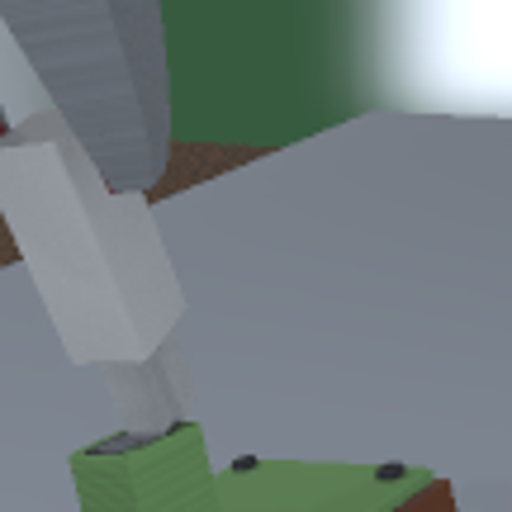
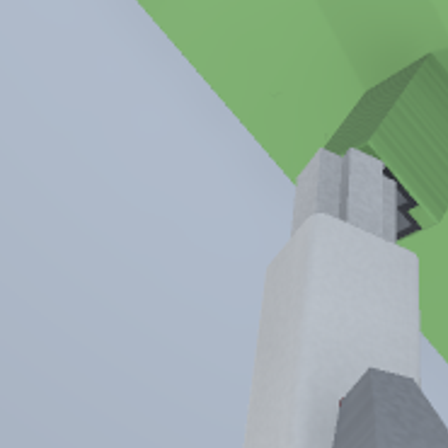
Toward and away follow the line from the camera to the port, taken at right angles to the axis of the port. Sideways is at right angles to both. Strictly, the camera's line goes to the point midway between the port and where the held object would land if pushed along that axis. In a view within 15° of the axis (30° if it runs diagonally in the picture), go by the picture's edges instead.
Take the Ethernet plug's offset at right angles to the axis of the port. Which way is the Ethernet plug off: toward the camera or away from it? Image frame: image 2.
Toward the camera, 3.8 mm.

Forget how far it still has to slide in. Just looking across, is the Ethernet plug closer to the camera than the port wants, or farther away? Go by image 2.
closer

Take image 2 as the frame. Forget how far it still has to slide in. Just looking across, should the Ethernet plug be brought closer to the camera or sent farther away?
farther away

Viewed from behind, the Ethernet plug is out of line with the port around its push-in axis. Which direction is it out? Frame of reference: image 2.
Counterclockwise

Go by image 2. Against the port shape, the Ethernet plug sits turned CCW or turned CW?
CCW

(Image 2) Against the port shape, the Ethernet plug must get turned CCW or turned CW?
CW

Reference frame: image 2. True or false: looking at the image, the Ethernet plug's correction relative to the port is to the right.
True

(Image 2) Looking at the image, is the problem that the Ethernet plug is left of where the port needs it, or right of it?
It's left of it.

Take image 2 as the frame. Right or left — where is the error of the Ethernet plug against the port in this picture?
Left

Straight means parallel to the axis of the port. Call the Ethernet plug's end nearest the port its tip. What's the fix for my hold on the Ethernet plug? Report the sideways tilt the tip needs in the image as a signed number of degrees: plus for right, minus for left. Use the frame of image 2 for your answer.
21°

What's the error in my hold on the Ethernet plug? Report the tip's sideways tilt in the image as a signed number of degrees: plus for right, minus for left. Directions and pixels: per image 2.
-21°
